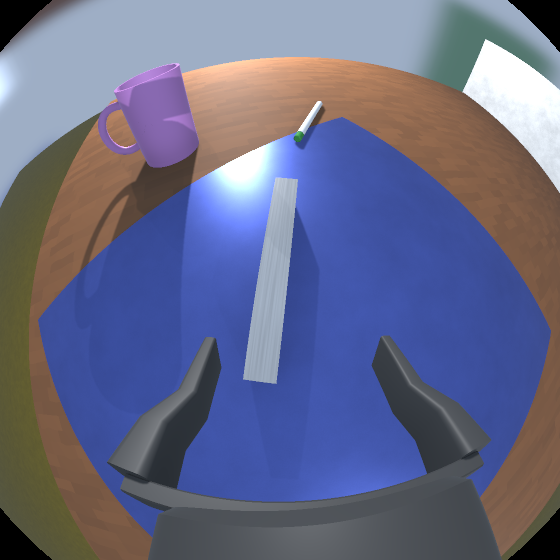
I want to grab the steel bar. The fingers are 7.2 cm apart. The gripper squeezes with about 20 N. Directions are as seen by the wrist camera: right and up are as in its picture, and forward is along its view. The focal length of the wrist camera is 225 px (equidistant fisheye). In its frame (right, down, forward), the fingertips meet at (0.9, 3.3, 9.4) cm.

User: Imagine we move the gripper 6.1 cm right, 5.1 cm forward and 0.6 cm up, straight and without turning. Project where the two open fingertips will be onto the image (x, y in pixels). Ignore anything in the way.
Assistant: (330, 320) and (419, 316)

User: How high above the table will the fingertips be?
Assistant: 0.5 cm

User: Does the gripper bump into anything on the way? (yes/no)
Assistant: yes
